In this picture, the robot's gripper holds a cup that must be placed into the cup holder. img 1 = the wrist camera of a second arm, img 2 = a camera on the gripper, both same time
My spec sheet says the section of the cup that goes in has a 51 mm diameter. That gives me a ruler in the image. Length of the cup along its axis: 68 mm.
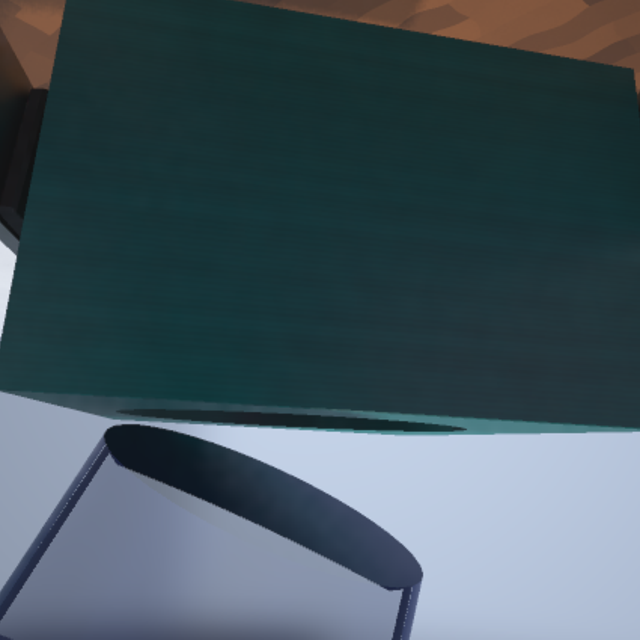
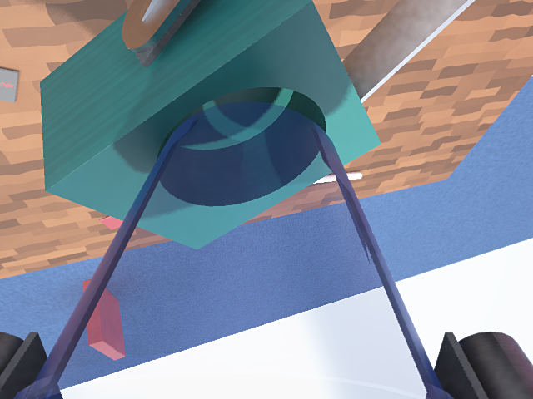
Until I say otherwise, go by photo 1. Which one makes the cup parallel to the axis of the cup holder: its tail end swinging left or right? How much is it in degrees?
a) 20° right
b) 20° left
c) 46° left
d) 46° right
a

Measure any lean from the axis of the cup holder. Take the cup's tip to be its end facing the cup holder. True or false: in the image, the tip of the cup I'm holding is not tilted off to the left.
True

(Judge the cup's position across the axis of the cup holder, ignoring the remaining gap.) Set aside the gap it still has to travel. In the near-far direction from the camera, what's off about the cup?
It's too near the camera.

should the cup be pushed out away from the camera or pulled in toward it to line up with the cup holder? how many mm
pushed out away from the camera, 1.2 mm

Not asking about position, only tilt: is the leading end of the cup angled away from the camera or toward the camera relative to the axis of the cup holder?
toward

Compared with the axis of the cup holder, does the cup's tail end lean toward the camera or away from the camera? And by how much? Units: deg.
away, 8°
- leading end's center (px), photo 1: (264, 493)
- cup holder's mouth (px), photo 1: (291, 422)
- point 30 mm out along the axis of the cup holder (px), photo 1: (280, 634)
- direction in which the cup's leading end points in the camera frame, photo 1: [0.40, -0.91, 0.14]
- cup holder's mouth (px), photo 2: (244, 156)
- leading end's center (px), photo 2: (251, 177)
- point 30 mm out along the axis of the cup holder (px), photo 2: (276, 238)
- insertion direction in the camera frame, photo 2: [-0.31, -0.81, 0.50]
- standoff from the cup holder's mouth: 10.8 mm
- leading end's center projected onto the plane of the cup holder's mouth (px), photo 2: (240, 149)
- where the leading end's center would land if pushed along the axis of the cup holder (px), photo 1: (268, 420)

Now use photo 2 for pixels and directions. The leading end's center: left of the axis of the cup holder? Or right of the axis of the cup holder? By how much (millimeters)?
left, 0.6 mm
